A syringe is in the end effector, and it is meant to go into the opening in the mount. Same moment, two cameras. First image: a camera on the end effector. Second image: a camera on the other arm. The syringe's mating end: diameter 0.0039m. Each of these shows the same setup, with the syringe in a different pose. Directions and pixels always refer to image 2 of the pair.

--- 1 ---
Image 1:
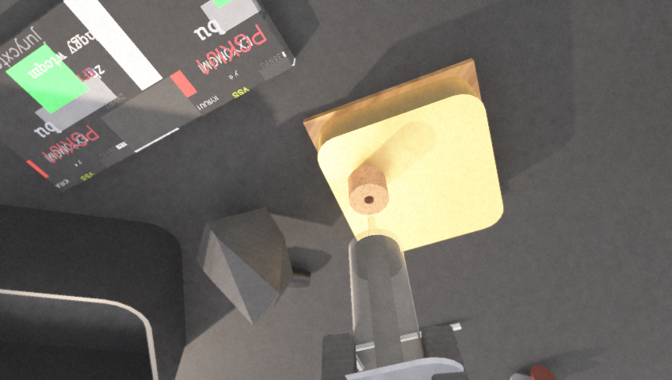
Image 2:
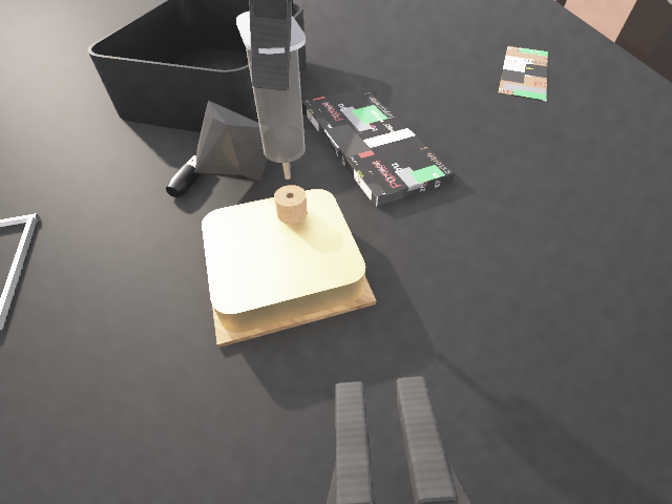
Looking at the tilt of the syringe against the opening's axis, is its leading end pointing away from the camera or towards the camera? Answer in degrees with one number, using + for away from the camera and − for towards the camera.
0
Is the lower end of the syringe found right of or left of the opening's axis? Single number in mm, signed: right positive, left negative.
0
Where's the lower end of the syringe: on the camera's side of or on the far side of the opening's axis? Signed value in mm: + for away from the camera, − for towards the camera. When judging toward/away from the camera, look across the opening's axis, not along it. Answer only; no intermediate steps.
0
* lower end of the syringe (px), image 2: x=287, y=177
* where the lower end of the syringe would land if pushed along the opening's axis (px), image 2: x=290, y=195
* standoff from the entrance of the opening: 12 mm

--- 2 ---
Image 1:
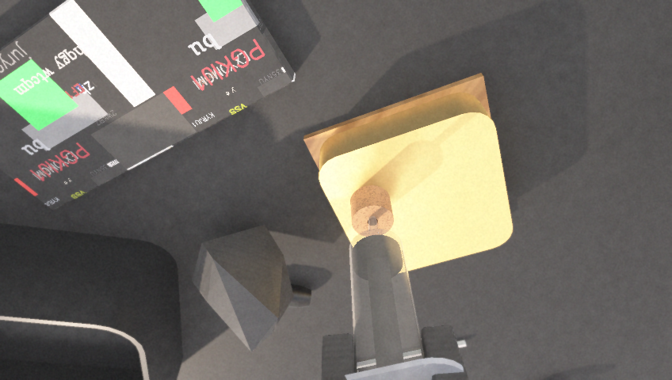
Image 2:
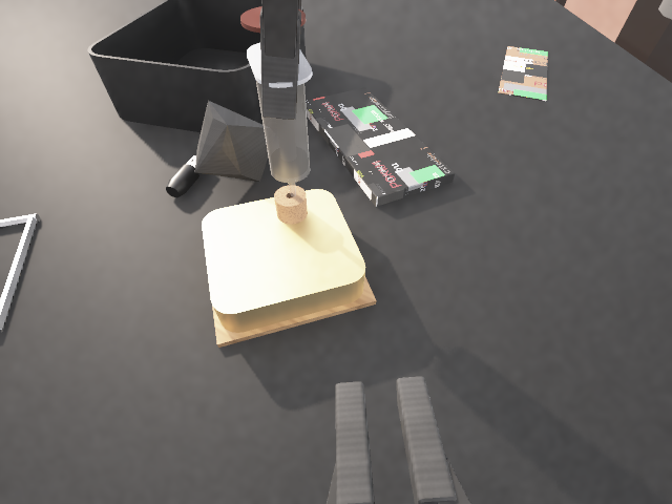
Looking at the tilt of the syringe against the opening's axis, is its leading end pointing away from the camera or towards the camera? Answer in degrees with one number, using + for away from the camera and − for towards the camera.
0
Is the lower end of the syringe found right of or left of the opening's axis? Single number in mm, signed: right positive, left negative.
2
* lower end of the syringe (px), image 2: x=293, y=195
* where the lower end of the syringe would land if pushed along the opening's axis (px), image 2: x=293, y=195
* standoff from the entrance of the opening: 0 mm
